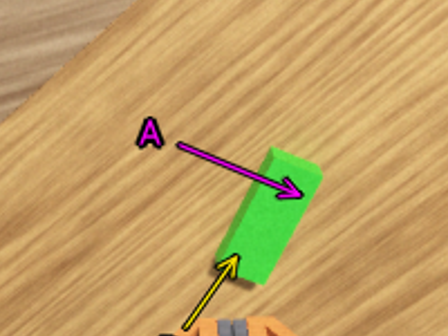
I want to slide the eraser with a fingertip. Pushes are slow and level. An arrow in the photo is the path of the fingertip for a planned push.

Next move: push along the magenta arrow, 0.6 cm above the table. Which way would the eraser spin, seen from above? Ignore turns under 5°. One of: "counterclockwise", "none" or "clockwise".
clockwise
